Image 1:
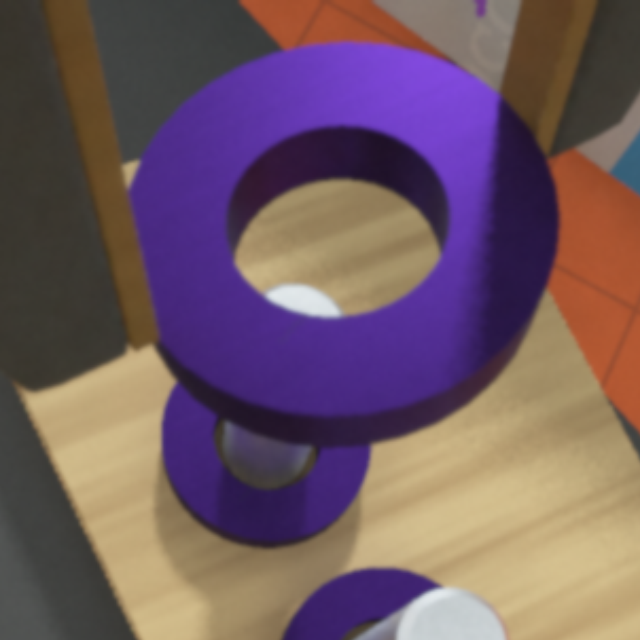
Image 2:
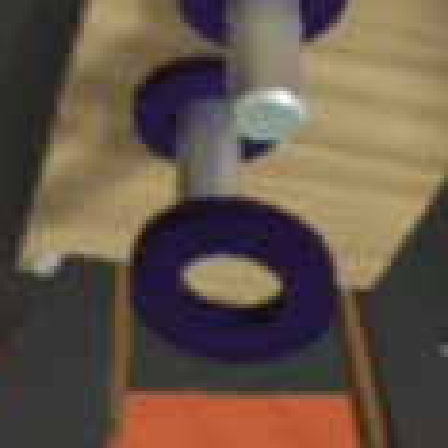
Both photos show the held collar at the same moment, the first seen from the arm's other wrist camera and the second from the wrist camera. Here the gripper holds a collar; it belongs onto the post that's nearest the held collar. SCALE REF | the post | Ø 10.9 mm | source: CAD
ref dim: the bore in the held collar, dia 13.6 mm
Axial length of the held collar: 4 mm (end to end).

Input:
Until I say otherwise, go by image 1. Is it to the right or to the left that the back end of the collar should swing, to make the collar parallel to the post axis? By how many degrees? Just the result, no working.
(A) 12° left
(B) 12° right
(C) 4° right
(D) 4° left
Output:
B
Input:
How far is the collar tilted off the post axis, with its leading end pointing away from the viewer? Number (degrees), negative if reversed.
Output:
-2
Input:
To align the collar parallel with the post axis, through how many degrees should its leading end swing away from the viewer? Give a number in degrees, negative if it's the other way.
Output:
2
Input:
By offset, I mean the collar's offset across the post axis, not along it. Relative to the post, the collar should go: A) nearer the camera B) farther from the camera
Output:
B
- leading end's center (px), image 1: (336, 266)
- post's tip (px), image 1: (297, 331)
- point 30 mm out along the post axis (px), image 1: (380, 36)
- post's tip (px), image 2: (267, 121)
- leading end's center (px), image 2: (232, 268)
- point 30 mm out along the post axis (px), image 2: (276, 320)
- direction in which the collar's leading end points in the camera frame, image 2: [0.14, -0.52, 0.84]
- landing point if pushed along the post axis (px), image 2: (230, 142)
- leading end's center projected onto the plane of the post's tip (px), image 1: (292, 403)
